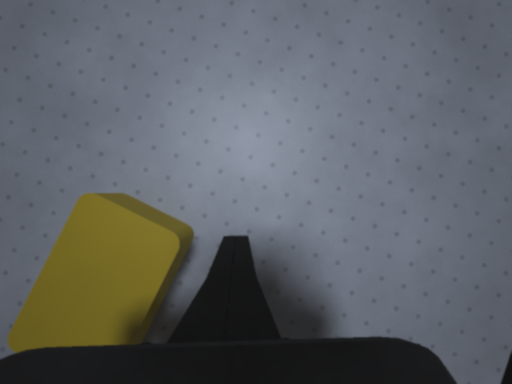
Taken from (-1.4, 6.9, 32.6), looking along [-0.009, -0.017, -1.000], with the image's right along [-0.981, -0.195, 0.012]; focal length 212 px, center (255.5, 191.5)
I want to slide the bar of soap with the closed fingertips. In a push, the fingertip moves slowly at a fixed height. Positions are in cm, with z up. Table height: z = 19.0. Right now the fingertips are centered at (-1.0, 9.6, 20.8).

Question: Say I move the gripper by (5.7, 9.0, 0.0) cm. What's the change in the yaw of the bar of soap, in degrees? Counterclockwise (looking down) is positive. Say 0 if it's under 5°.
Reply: -10
